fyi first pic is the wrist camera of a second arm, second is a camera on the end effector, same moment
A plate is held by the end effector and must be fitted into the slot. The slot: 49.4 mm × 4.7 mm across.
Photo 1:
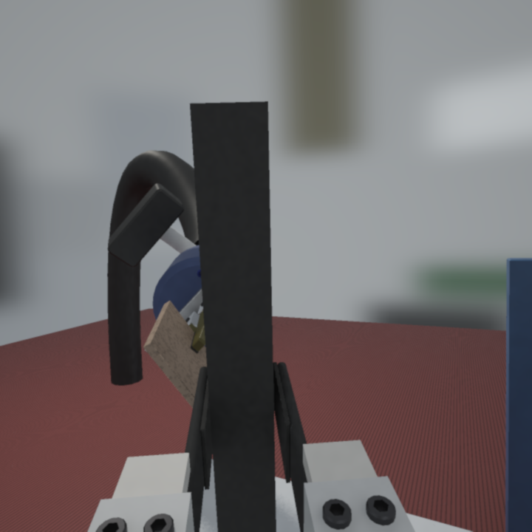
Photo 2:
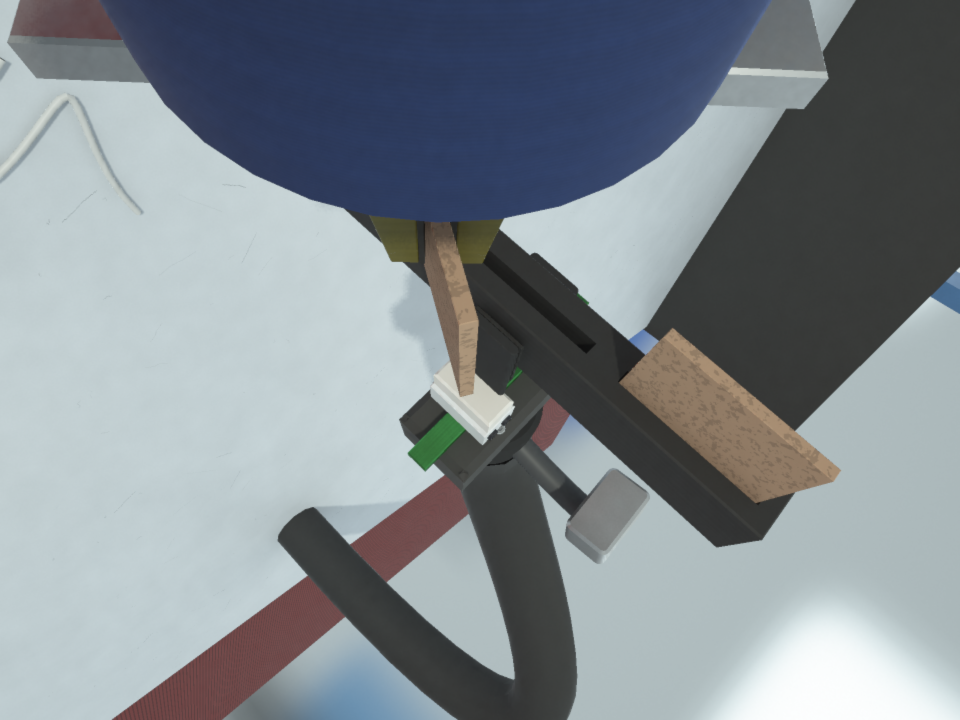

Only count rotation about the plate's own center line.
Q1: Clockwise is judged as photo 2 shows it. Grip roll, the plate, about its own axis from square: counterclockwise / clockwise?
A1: Counterclockwise

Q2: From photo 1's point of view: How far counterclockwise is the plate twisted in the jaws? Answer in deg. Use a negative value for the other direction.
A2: -14

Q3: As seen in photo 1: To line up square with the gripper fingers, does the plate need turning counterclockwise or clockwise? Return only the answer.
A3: Counterclockwise
